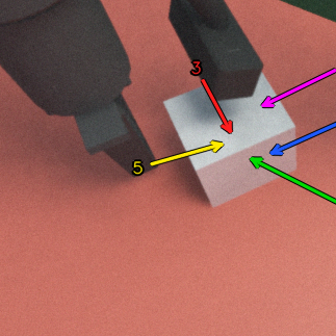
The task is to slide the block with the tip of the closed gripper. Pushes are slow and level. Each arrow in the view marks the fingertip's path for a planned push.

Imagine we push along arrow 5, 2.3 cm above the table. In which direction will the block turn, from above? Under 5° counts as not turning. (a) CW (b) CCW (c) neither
c

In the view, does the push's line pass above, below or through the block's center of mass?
Through it

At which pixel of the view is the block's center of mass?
(234, 138)

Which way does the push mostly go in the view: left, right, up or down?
right

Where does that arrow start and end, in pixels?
From (151, 164) to (221, 144)
